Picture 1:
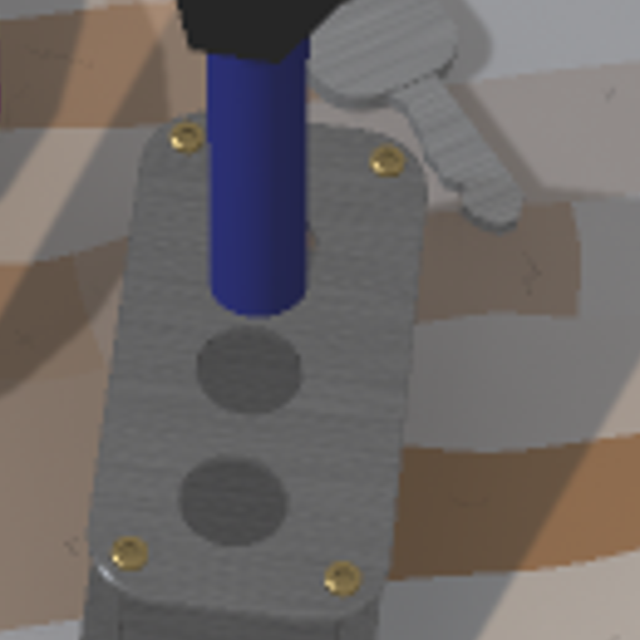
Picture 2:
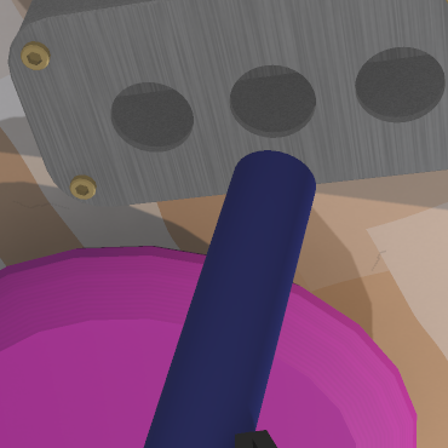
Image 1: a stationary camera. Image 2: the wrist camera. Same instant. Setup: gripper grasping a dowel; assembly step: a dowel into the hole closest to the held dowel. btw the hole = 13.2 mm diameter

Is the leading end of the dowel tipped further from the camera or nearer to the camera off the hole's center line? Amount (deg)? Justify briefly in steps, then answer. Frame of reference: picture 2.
If it were straight, the dowel would be seen about 38° from end-on
It's seen about 45° from end-on
Its back end leans 45 - 38 = 7° further from the camera, so its leading end points nearer to the camera
So: nearer, 7 degrees
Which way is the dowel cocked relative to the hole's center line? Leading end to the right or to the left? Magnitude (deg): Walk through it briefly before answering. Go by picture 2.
Leading end at [275, 178]
30 mm back along its center line: [226, 347]
If it were straight, that would be at [264, 332]
The difference has a component of 36.6 px to the left
At about 8.34 px/mm, that's 36.6 / 8.34 = 4.4 mm
Its back end leans asin(4.4 / 30) = 8° that way, so its leading end points to the right
So: right, 8 degrees
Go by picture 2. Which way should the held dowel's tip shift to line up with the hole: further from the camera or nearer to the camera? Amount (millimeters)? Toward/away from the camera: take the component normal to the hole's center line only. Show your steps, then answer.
Picture 2: leading end at [275, 178], hole at [272, 102]
Picture 1: leading end at [258, 287], hole at [249, 370]
Let g be the gap along the axis, d the offset away from picture 2's camera, and s the offset to the right in picture 2
s ≈ 1.3 mm
In picture 2 it looks 10.4 mm out along the axis: 0.55 g + 0.83 d - 0.01 s = 10.4
In picture 1 it looks 0.0 mm across the axis (right is positive): -0.97 d - 0.24 s = 0.0
Solving: g = 19.4 mm, d = -0.3 mm
So: further, 0.3 mm
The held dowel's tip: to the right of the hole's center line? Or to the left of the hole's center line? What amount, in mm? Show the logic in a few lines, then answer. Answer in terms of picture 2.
Leading end at [275, 178], hole at [272, 102]
Gap along the axis ≈ 19.2 mm
Pushed straight in, it lands at [281, 101]
Its miss has a component of 8.5 px to the right
Scale that way ≈ 6.55 px/mm
Offset = 8.5 / 6.55 = 1.3 mm
So: right, 1.3 mm
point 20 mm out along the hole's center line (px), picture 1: [260, 274]
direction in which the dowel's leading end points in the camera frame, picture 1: [0.00, 0.74, 0.67]
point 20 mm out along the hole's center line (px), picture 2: [265, 182]
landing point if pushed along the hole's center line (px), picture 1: [248, 379]
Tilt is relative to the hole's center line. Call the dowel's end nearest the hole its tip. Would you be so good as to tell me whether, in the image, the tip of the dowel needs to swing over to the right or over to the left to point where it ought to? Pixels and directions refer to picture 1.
It needs to swing 5° over to the left.
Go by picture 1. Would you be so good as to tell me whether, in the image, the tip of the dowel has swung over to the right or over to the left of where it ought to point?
It has swung 5° over to the right.
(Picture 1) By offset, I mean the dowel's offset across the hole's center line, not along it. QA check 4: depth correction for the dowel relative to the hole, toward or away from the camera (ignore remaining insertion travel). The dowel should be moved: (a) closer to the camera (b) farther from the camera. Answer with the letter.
b
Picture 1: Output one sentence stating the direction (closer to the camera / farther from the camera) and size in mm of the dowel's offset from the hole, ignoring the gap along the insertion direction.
The dowel is 1.3 mm closer to the camera.
